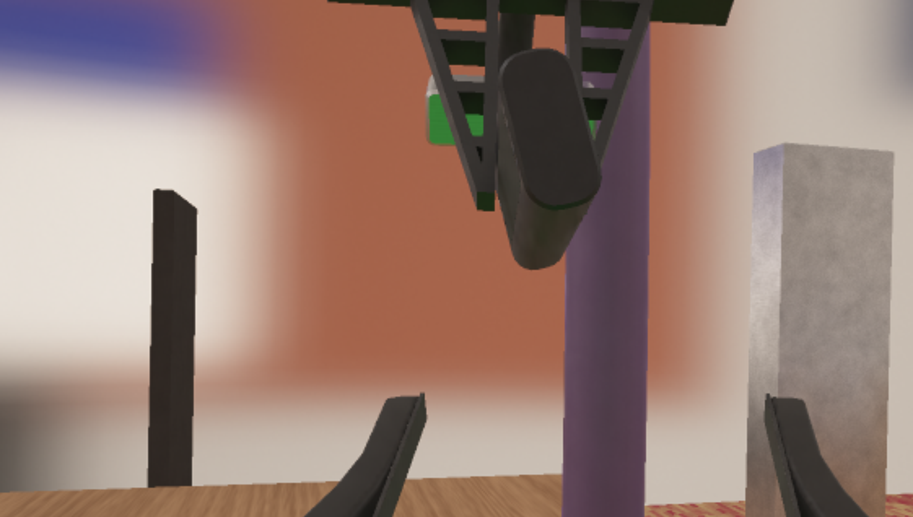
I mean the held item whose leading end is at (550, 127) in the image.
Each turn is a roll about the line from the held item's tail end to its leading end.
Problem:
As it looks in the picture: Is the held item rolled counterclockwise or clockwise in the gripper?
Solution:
Counterclockwise
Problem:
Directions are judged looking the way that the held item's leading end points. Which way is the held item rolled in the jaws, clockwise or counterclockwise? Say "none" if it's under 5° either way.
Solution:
Clockwise
